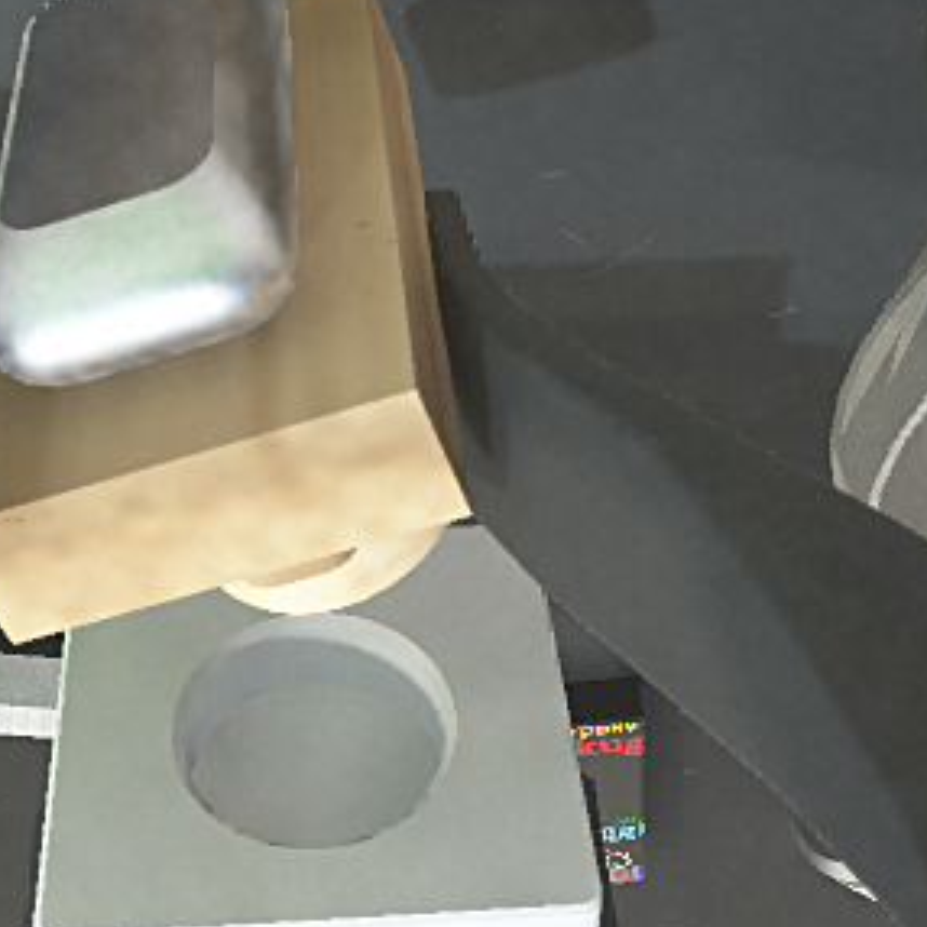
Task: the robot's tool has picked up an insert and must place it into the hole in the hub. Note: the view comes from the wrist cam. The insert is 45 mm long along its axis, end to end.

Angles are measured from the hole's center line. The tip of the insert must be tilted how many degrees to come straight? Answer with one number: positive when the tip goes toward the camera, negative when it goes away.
+2°

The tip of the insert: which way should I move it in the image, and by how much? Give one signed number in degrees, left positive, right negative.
18°

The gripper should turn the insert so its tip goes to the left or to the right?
So the tip goes to the left.

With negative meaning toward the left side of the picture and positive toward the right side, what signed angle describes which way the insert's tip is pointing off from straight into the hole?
+18°

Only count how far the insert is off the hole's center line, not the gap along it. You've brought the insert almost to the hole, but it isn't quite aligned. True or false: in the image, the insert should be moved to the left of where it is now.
True
